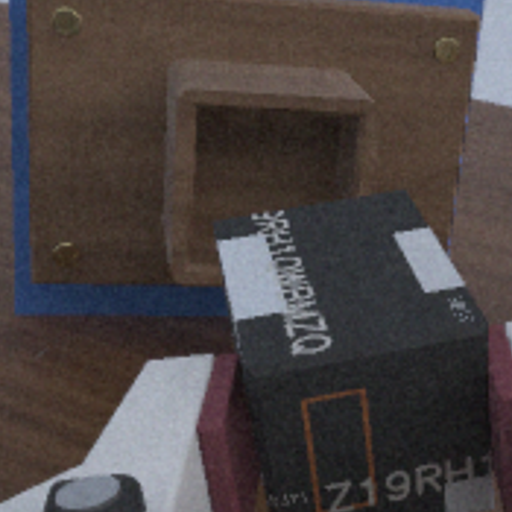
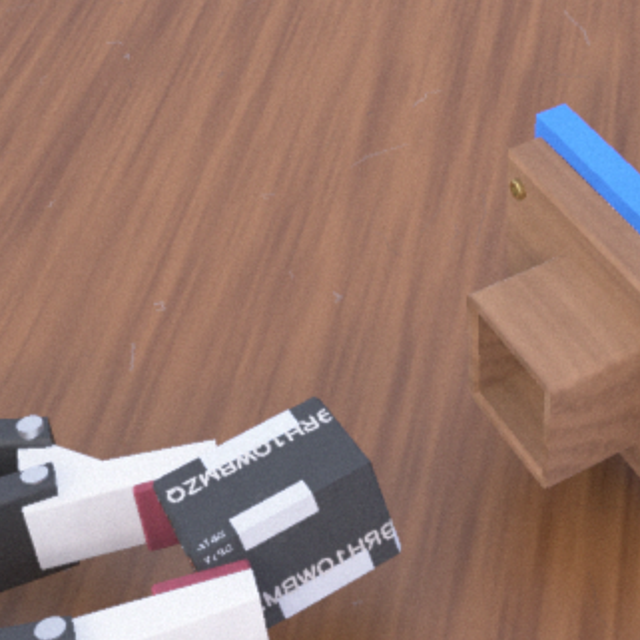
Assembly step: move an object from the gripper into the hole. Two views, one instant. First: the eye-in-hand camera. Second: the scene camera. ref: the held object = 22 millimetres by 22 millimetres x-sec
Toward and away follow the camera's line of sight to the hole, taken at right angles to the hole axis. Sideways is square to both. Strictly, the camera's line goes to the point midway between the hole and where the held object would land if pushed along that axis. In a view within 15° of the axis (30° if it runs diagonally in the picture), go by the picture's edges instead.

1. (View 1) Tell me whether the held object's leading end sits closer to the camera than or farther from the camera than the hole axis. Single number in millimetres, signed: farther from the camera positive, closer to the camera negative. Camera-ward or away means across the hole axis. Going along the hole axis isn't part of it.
2
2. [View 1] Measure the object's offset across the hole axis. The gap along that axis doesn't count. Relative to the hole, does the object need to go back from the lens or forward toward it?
Forward toward the lens, 2 mm.
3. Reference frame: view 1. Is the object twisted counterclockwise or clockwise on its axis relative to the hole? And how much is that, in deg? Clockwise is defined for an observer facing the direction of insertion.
counterclockwise, 12°
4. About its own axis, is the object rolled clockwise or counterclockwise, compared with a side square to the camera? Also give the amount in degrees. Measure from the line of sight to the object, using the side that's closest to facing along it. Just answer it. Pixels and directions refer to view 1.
clockwise, 12°
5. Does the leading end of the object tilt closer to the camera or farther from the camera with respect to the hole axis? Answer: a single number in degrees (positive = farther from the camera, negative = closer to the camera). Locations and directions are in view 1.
-5
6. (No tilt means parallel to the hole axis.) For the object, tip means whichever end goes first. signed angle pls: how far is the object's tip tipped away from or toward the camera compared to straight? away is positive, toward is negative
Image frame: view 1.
-5°
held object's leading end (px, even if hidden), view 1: (319, 287)
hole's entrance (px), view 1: (274, 193)
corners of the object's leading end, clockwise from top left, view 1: (218, 223), (398, 193), (409, 344), (245, 376)
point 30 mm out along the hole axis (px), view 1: (310, 271)
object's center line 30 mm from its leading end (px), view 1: (376, 435)
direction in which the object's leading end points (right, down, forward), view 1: [-0.23, -0.49, 0.84]
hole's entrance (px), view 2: (506, 392)
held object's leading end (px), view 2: (360, 472)
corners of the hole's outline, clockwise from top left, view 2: (474, 310), (541, 391), (539, 473), (475, 393)
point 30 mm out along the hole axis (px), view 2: (359, 460)
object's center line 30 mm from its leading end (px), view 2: (203, 558)
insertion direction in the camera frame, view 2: [0.86, -0.37, 0.36]
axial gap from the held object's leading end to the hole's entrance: 31 mm
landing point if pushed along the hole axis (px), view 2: (509, 402)
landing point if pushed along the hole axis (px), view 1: (281, 205)
